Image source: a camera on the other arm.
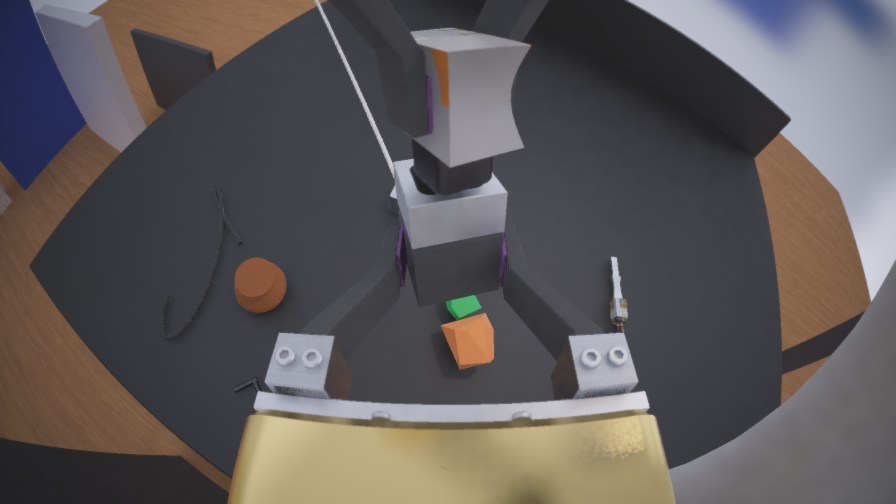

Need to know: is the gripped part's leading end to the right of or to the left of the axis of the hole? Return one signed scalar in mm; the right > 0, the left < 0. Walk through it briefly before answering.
Tip at [452, 175], hole at [445, 174]
Gap along the axis ≈ 3.4 mm
Pushed straight in, it lands at [452, 185]
Its miss has a component of 6.5 px to the right
Scale that way ≈ 3.08 px/mm
Offset = 6.5 / 3.08 = 2.1 mm
So: 2.1

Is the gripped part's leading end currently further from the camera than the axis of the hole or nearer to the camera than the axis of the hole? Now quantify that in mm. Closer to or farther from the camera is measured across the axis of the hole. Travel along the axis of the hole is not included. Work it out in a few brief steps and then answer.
Tip at [452, 175], hole at [445, 174]
Gap along the axis ≈ 3.4 mm
Pushed straight in, it lands at [452, 185]
Its miss has a component of 10.6 px nearer to the camera
Scale that way ≈ 1.52 px/mm
Offset = 10.6 / 1.52 = 7.0 mm
So: Nearer, 7.0 mm

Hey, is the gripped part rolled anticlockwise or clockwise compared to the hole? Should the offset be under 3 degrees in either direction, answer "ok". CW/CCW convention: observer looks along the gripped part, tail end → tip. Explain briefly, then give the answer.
Across its tip, its midline runs from [425, 183] to [477, 168]
Matched to the hole, that would run from [423, 180] to [480, 171]
So it's rolled about 14° anticlockwise
So: Anticlockwise

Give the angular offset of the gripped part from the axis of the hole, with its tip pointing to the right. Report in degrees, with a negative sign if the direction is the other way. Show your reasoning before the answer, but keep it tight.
Tip at [452, 175]
30 mm back along its center line: [450, 82]
If it were straight, that would be at [450, 82]
The difference has a component of 0.0 px to the left
At about 3.64 px/mm, that's 0.0 / 3.64 = 0.0 mm
Its tail end leans asin(0.0 / 30) = 0° that way
So: 0

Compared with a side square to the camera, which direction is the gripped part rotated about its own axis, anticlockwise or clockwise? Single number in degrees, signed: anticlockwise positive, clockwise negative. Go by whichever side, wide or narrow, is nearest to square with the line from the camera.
30

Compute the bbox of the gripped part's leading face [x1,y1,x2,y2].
[412, 157, 493, 197]

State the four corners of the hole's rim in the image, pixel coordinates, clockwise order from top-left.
[409, 165], [466, 157], [486, 185], [421, 195]

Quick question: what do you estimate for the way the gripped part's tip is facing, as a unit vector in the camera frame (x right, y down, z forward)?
[0.02, 0.76, 0.64]

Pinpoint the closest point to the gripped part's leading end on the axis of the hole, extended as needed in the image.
[445, 165]
